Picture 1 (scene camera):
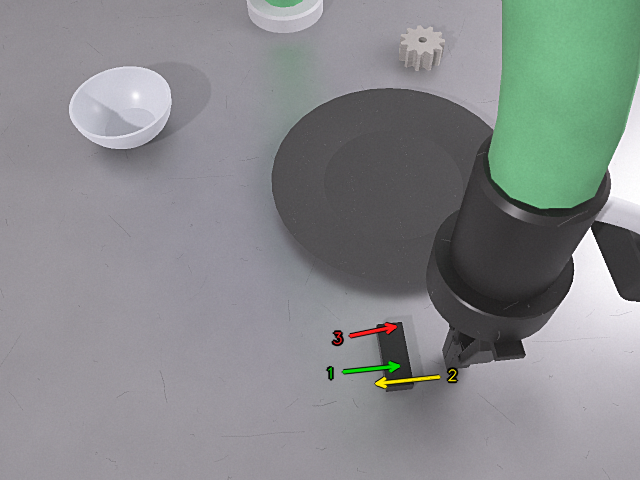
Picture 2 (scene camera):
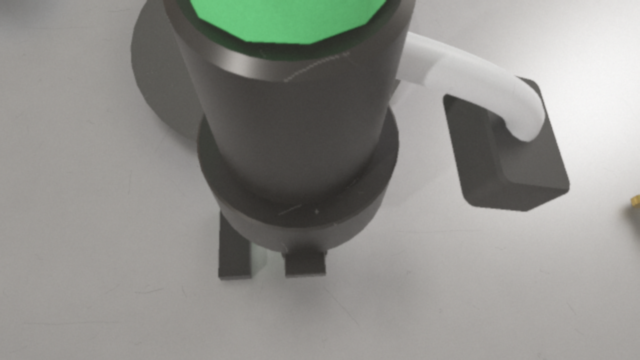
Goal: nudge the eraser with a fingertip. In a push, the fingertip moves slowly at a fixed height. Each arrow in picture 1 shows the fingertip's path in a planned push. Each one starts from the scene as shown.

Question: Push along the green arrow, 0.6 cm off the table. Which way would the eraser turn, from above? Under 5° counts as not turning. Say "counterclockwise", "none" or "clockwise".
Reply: counterclockwise

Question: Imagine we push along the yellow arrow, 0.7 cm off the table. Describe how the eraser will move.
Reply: It slides, and turns clockwise by about 55° (seen from above).

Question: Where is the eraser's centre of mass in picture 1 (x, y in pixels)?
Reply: [394, 356]
